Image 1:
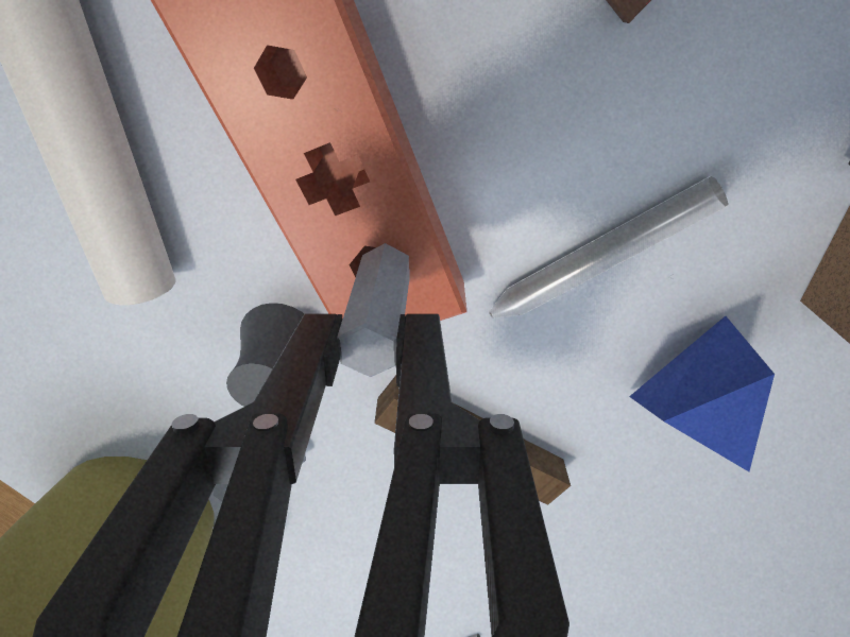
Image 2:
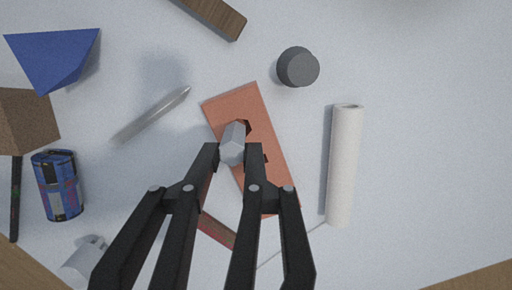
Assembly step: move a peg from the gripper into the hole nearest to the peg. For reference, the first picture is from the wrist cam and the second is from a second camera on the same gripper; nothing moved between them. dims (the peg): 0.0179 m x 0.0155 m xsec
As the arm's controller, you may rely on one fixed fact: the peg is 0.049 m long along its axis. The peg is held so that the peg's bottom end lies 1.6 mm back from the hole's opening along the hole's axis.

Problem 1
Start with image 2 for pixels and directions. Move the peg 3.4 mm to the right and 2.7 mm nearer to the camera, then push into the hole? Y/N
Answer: No. Turn the peg 21° anticlockwise, as seen from its tail end. Then make that move, and guide it straight in.
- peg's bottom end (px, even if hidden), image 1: (386, 266)
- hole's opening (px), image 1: (375, 268)
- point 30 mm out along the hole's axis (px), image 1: (366, 314)
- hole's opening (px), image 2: (241, 128)
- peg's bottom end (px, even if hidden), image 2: (236, 130)
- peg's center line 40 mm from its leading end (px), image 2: (232, 149)
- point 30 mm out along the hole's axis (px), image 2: (238, 141)
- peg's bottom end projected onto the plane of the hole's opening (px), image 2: (236, 130)
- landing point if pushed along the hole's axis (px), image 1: (386, 264)

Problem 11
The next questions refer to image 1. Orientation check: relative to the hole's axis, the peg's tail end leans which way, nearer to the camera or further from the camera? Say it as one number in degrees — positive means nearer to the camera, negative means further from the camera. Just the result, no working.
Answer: -1

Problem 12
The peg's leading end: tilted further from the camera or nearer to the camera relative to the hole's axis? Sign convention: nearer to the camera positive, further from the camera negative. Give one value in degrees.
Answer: 1
